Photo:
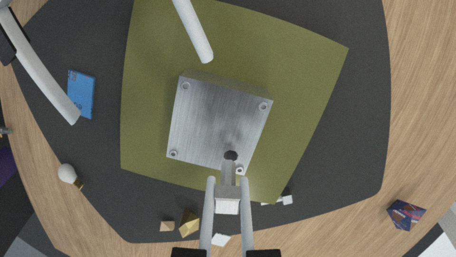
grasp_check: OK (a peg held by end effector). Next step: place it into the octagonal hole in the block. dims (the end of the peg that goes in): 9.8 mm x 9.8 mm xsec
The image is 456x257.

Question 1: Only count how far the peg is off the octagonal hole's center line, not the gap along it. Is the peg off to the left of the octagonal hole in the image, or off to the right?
It's off to the left.
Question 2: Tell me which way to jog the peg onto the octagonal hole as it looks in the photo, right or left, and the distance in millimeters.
Right, 1 millimeter
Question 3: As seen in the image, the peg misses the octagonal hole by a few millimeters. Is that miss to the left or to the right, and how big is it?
To the left, 1 mm
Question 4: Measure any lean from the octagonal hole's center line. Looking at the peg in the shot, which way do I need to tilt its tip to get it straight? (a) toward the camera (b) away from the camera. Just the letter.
b
